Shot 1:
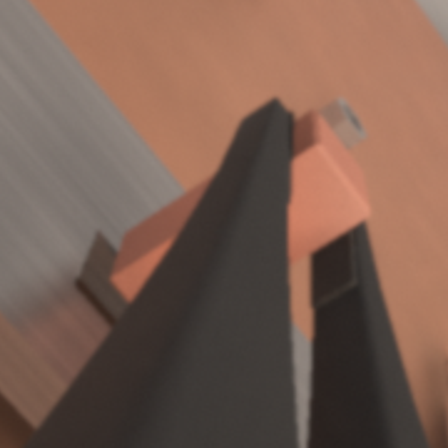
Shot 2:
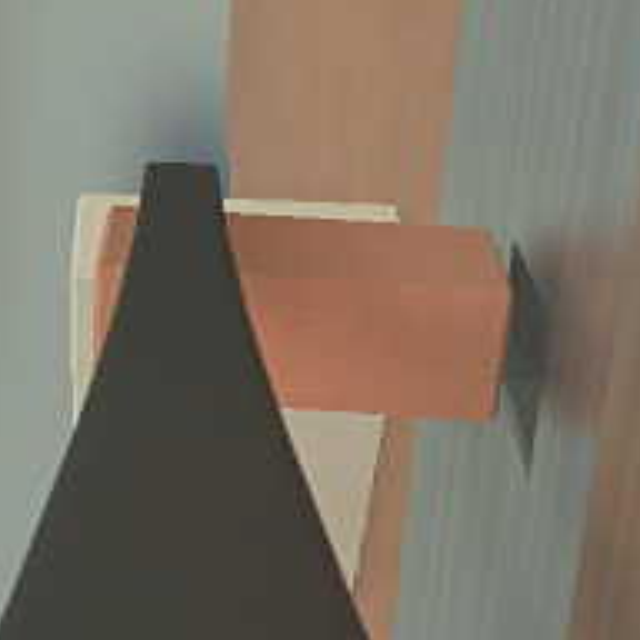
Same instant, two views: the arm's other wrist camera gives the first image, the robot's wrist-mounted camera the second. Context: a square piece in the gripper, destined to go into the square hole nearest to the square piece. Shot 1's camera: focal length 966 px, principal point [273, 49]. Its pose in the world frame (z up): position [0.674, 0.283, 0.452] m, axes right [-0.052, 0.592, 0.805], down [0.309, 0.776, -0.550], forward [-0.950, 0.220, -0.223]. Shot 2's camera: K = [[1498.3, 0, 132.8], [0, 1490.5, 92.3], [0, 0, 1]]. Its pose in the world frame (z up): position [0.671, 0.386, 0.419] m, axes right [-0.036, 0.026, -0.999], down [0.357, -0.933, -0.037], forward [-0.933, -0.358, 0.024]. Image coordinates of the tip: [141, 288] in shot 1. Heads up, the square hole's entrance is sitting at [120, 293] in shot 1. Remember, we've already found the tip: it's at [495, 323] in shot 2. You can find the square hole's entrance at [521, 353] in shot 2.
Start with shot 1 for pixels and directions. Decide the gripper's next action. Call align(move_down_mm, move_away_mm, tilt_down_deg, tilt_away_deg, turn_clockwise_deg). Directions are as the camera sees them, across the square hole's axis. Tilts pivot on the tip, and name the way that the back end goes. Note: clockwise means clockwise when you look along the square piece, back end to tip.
align(-0.9, -2.2, 0, -2, 2)
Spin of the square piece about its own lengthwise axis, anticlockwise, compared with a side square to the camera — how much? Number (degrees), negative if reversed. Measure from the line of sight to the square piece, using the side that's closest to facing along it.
22
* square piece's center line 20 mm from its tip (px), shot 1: [264, 209]
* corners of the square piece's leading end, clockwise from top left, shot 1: [123, 239], [170, 294], [161, 339], [110, 281]
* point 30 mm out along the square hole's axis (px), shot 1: [306, 174]
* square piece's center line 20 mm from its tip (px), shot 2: [249, 306]
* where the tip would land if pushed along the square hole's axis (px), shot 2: [519, 324]
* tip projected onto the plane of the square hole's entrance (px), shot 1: [130, 295]
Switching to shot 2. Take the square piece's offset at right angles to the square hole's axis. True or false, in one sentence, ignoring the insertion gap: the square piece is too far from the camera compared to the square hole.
True, it is too far from the camera.
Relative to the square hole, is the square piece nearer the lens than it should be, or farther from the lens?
Farther
